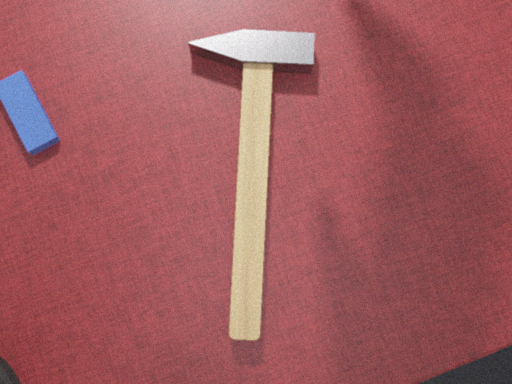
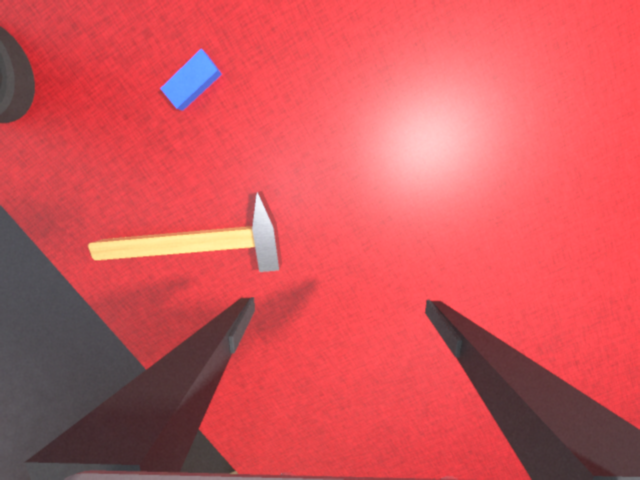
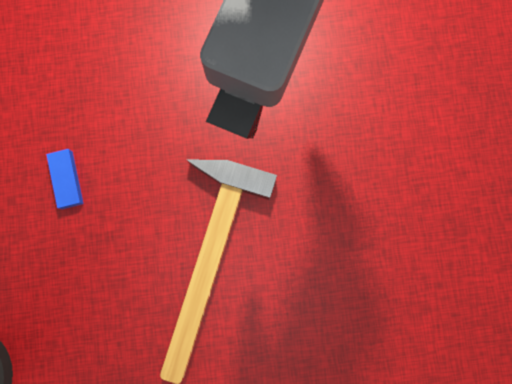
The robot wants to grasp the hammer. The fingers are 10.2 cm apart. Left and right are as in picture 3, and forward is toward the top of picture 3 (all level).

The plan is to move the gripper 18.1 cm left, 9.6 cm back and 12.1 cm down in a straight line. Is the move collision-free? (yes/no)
yes
